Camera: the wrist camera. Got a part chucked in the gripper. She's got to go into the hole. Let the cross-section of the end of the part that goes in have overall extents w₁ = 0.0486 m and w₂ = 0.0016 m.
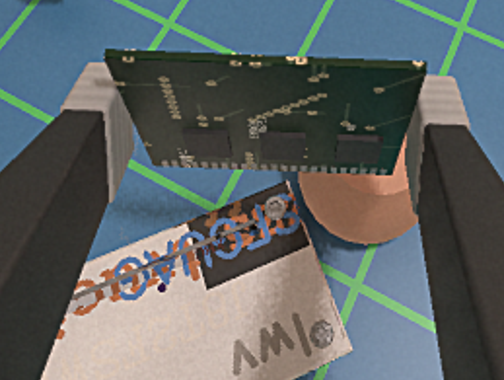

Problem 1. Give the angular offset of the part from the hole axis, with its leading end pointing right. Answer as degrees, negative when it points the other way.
1

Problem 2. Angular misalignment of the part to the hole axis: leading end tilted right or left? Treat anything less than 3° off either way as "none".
none

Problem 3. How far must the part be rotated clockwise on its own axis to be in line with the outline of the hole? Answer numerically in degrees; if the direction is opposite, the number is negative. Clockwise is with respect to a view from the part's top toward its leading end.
-24

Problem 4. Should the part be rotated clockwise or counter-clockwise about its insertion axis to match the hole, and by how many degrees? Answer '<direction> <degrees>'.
counter-clockwise 24

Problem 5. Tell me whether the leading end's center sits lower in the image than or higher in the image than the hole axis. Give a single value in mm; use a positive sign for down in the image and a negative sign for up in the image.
-12.9

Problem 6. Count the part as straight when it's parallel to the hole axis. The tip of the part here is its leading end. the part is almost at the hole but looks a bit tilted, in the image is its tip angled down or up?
its tip is angled down.

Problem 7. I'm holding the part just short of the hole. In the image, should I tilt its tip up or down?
Up

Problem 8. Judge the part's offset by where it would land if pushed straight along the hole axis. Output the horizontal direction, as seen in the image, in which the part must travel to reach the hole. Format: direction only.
left

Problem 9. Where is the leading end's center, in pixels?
(273, 167)

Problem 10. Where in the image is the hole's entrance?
(156, 267)

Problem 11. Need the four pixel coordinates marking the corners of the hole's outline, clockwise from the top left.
(46, 305), (255, 218), (260, 232), (50, 321)

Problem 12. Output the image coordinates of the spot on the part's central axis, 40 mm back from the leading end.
(267, 85)

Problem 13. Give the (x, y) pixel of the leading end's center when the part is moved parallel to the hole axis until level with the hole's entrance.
(272, 211)

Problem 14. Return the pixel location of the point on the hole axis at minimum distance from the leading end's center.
(131, 233)
